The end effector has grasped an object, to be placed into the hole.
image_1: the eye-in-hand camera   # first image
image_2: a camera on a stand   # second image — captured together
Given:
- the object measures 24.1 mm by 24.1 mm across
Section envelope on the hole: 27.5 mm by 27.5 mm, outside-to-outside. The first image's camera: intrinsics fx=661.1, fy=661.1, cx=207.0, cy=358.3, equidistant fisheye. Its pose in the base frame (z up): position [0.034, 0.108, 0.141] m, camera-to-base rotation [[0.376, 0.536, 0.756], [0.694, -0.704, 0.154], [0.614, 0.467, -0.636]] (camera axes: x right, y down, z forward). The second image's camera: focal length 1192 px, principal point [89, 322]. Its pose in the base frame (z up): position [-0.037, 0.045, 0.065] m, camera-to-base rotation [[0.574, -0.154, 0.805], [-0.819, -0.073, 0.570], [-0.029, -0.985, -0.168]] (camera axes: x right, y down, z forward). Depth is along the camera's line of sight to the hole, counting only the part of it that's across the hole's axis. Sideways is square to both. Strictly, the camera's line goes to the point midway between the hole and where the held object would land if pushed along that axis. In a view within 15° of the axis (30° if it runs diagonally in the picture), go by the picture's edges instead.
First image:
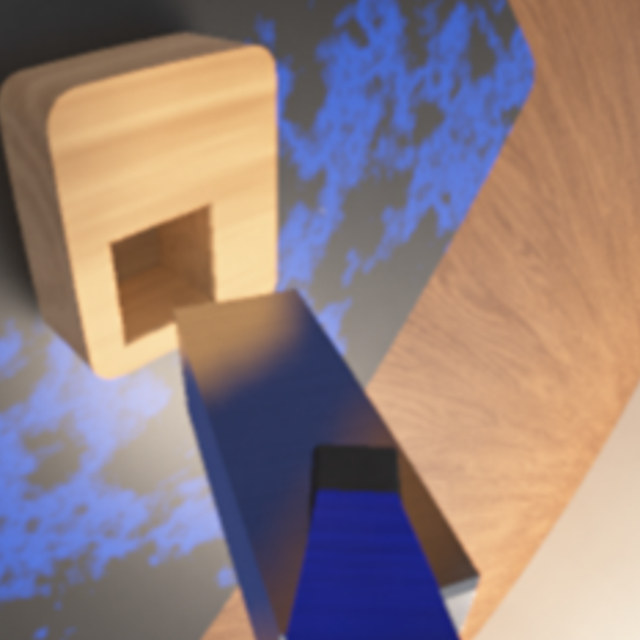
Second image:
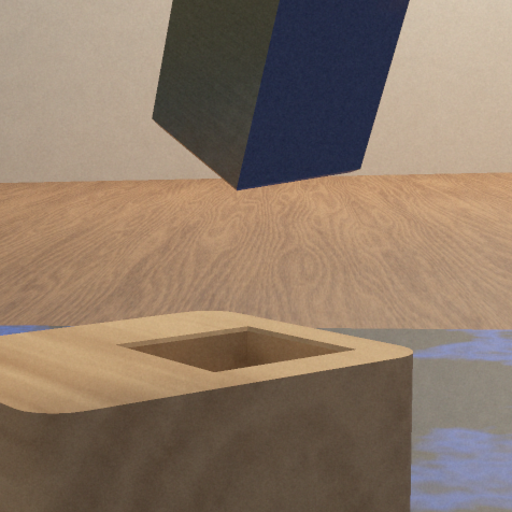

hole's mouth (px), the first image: [167, 274]
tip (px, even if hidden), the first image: [238, 348]
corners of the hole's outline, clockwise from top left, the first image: [110, 244], [209, 204], [215, 301], [126, 344]
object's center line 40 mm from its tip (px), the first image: [300, 487]
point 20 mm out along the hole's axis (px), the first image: [220, 310]
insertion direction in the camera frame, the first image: [-0.61, -0.47, 0.64]
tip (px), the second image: [253, 149]
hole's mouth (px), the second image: [232, 347]
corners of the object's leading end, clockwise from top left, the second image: [159, 126], [268, 112], [350, 172], [236, 190]
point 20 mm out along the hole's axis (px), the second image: [231, 228]
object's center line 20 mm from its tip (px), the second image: [281, 29]
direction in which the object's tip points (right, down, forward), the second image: [-0.13, 0.82, 0.56]
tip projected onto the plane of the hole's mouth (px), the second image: [254, 352]
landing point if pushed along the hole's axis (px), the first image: [146, 283]

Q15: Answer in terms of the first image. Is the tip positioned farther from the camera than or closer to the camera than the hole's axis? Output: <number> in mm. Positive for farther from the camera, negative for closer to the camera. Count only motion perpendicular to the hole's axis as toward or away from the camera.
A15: -3.8

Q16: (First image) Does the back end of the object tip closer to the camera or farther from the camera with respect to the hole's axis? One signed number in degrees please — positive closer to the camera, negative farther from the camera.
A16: 21

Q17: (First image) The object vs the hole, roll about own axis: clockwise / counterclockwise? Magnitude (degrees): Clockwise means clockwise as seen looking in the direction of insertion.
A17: 0°

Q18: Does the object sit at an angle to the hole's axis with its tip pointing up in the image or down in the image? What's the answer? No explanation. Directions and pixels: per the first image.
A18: up

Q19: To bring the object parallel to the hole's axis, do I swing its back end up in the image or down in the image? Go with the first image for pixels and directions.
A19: up

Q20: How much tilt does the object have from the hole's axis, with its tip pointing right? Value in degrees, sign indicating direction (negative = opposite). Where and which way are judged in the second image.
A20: -12
